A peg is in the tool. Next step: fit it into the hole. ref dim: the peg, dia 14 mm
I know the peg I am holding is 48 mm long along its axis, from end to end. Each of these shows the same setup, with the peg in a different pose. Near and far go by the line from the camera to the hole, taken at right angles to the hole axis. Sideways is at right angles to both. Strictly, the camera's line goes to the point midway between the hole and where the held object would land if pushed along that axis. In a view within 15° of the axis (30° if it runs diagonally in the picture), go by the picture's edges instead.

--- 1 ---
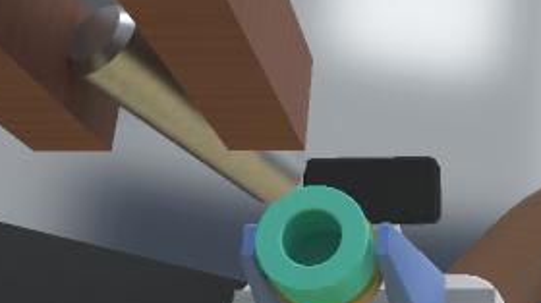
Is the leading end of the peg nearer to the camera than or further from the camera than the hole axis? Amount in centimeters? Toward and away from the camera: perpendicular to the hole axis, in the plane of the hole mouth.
0.2 cm further
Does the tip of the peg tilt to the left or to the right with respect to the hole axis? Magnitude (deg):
17° right
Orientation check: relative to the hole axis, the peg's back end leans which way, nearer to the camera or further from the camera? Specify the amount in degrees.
19° further
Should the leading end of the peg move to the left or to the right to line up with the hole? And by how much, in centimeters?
0.1 cm left
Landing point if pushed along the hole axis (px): [312, 228]

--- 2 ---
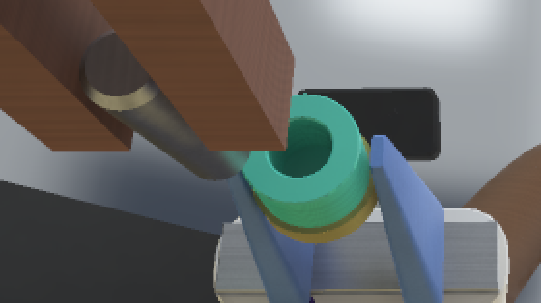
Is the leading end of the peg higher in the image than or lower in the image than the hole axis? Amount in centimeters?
0.4 cm lower
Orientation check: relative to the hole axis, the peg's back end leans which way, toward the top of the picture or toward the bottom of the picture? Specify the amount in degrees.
8° down
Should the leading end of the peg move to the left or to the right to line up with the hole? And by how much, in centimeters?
1.5 cm right
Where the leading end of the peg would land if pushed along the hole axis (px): [229, 163]

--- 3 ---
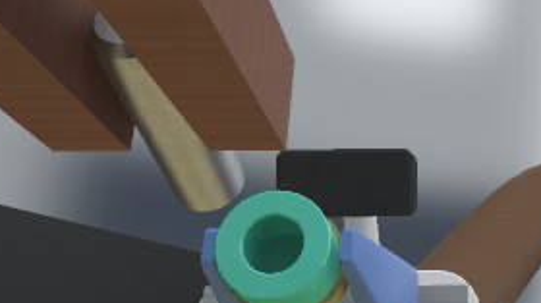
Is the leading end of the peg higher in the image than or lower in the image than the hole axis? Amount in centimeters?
0.4 cm higher
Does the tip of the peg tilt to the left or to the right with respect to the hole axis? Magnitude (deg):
0°
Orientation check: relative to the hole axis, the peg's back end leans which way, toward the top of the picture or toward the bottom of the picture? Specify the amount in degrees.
12° up
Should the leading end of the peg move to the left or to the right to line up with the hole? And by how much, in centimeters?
0.7 cm right
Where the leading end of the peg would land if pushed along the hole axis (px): [244, 225]

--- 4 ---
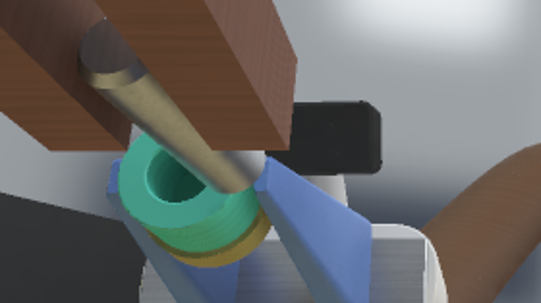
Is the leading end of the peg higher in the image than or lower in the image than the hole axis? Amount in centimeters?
0.1 cm lower
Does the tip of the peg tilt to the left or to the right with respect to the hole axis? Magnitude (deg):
5° right
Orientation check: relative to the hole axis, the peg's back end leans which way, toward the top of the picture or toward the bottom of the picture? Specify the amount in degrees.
0°
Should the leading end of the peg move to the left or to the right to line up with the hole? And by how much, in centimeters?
1.4 cm left
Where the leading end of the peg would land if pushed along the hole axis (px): [244, 176]

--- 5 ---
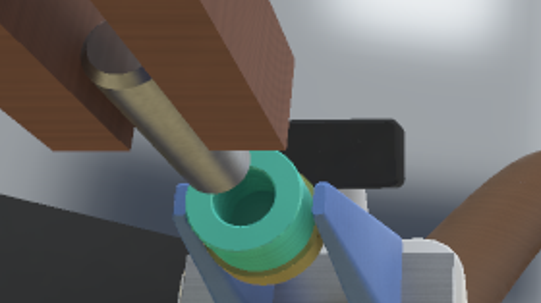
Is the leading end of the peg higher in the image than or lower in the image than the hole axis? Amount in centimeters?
0.0 cm
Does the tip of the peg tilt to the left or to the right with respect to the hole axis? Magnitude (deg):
0°
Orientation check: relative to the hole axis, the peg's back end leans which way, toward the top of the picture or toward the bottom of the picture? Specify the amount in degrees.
0°
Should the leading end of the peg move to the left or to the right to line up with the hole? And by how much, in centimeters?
0.0 cm
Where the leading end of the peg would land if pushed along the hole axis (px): [243, 196]

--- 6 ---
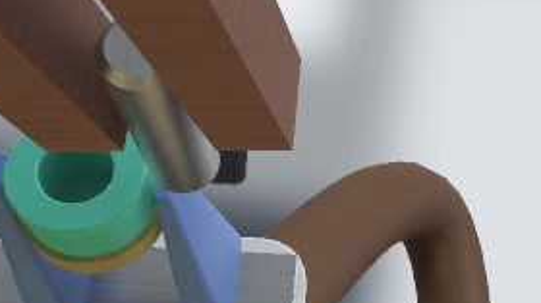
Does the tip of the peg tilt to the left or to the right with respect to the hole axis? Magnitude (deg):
2° right
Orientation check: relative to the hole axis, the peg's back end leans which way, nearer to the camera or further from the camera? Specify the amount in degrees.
1° nearer
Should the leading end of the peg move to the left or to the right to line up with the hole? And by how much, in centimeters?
2.0 cm left
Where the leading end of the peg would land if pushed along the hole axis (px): [187, 172]

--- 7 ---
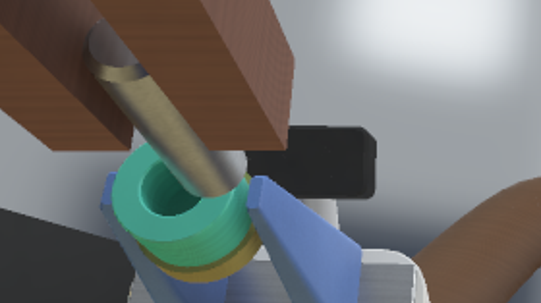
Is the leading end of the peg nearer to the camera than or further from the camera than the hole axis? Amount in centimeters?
0.8 cm nearer
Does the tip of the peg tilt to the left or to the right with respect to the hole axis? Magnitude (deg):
1° left
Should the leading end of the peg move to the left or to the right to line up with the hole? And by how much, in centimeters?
0.9 cm left
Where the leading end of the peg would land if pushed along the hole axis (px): [227, 188]
